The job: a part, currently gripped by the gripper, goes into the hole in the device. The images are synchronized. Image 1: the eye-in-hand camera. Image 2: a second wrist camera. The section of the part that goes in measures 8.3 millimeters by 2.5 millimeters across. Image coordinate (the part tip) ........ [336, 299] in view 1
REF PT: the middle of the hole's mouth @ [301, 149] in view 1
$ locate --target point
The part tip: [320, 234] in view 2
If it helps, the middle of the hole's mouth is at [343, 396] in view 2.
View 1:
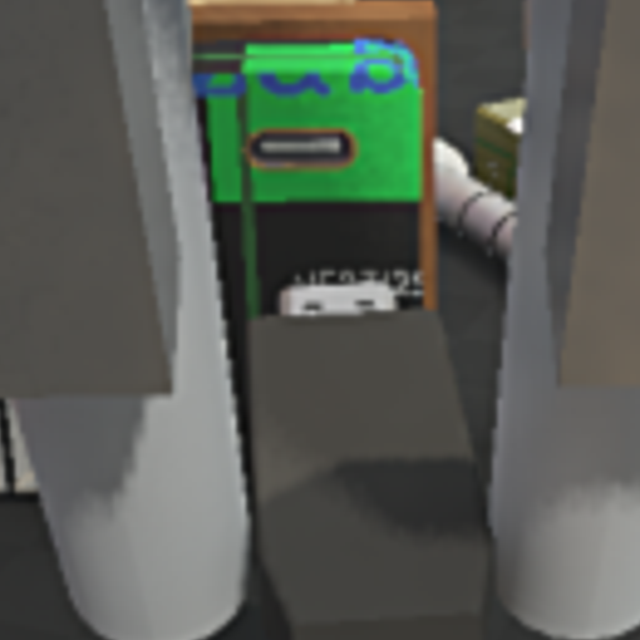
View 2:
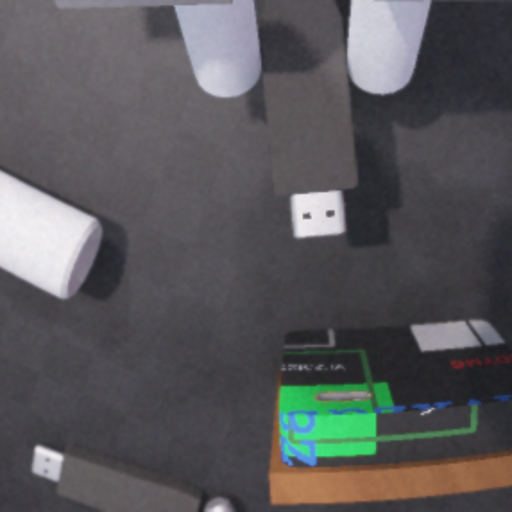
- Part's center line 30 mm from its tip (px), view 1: [372, 547]
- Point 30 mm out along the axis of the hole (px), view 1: [291, 291]
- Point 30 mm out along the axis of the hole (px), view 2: [340, 220]
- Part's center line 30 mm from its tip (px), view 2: [302, 45]
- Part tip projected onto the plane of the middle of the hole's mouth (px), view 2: [323, 392]
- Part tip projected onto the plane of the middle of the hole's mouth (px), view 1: [338, 169]
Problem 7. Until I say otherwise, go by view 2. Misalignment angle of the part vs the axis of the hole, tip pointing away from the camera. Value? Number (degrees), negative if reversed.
-5
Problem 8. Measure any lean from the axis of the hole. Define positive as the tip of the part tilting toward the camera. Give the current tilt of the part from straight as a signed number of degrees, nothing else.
5
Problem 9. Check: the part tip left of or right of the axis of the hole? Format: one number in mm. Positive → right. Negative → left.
-3.1
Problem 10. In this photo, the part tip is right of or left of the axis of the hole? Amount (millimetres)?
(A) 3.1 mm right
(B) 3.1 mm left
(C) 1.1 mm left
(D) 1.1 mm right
B
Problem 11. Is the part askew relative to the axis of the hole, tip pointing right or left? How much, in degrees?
Right, 4°
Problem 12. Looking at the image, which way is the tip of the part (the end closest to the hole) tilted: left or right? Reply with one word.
right
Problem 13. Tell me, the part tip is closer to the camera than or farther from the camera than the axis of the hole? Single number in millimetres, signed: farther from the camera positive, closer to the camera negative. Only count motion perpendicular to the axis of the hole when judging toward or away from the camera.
1.7
